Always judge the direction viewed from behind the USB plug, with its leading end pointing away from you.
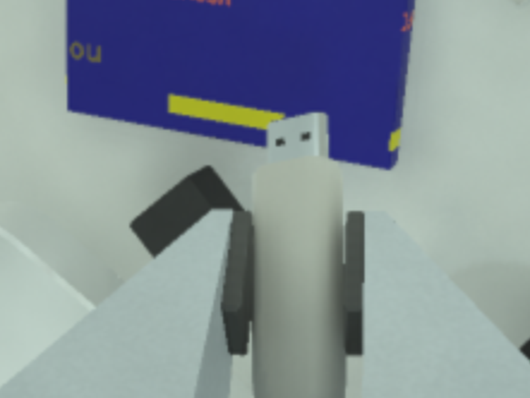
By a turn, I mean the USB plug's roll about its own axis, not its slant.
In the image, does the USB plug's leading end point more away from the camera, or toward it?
Away

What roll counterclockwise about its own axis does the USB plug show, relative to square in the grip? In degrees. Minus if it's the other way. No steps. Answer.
23

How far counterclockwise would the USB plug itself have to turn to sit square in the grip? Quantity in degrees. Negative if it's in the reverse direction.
-23
